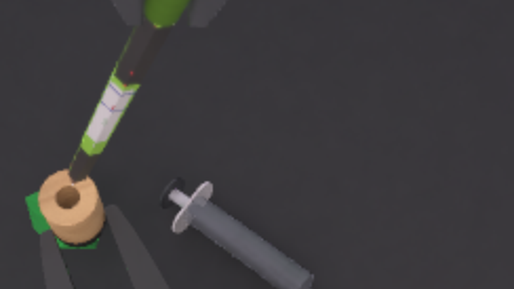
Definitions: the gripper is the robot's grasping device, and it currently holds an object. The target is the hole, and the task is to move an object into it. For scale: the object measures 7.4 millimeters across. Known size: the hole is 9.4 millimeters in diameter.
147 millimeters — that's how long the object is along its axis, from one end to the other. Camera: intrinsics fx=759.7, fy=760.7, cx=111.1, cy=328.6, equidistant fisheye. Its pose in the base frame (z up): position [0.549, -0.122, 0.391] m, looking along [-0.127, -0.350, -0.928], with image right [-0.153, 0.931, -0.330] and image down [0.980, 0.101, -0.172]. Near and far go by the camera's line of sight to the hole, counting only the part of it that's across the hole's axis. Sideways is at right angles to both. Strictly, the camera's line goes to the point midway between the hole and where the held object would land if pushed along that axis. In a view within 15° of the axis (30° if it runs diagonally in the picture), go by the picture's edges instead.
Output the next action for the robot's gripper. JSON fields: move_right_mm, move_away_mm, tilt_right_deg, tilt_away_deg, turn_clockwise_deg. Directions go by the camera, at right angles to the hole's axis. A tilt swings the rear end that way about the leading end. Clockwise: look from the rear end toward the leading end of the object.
{"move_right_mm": -3.6, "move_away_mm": 3.2, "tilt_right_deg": -12, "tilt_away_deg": 12, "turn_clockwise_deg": 0}
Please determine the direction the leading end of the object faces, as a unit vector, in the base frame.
[-0.03, -0.50, -0.86]
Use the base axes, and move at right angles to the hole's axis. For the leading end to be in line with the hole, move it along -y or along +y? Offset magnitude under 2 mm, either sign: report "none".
-y
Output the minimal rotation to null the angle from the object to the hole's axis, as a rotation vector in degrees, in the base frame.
[17, -3, 1]
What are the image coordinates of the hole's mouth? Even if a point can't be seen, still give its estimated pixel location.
(67, 196)
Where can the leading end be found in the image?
(72, 183)
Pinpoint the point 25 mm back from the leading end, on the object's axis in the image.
(82, 164)
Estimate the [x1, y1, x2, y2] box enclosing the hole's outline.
[55, 185, 79, 208]
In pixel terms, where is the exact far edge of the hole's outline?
(62, 186)
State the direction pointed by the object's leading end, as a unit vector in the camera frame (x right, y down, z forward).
[-0.18, 0.07, 0.98]
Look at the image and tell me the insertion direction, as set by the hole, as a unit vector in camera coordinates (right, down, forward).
[0.11, 0.18, 0.98]
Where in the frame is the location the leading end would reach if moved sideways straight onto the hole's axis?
(59, 180)
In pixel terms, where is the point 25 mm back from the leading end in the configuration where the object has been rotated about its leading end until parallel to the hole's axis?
(60, 156)
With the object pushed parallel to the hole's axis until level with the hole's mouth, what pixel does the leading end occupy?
(79, 200)
